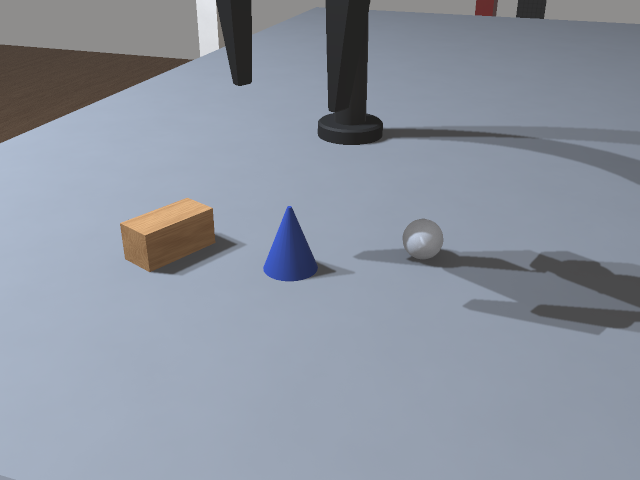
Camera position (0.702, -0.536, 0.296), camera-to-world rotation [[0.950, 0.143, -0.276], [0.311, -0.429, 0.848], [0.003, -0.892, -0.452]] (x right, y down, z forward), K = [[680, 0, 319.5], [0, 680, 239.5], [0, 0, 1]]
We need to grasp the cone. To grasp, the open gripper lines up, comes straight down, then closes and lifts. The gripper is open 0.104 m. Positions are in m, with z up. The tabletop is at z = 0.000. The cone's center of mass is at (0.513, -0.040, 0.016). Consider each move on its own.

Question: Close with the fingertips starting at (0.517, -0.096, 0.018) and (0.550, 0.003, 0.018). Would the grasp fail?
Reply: Yes

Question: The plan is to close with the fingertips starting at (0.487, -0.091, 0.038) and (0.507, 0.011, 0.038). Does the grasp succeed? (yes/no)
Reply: no

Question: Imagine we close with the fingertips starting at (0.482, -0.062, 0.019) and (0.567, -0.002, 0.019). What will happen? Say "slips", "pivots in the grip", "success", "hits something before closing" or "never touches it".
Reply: success

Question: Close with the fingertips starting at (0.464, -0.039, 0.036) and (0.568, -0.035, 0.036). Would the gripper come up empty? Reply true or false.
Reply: false

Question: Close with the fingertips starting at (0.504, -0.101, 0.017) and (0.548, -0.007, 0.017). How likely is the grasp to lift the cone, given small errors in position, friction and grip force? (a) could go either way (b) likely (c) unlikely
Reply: c

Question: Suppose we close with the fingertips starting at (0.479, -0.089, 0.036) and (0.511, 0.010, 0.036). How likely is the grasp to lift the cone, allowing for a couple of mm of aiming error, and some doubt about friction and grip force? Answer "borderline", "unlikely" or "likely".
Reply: unlikely

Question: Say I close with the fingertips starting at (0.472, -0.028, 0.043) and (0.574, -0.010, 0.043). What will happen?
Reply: The fingers miss it, and close on air.

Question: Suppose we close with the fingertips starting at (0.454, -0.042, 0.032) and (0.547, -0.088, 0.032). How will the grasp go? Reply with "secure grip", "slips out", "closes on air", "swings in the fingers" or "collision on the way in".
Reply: closes on air
